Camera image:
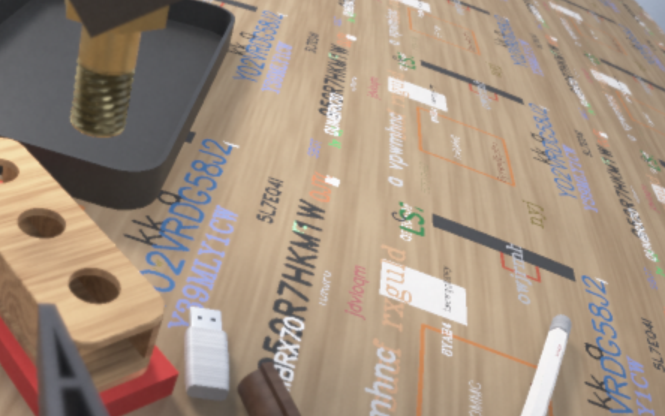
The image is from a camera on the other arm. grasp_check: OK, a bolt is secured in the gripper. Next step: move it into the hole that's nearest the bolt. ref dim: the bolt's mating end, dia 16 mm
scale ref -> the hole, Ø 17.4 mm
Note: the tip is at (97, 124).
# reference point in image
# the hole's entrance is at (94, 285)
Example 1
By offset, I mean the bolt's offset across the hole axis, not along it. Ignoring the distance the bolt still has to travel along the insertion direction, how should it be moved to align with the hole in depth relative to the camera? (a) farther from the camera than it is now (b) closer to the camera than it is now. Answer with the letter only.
b
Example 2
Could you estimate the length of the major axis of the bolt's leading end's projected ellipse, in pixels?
52 px
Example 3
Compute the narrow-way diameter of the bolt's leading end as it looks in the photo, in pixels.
26 px
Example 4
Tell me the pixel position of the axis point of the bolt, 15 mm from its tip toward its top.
(104, 76)
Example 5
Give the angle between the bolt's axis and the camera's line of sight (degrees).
60°
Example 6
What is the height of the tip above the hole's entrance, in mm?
58 mm
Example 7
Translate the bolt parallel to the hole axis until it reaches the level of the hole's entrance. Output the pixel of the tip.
(73, 275)
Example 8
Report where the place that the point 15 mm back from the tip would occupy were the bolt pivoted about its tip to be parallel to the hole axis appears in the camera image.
(104, 76)
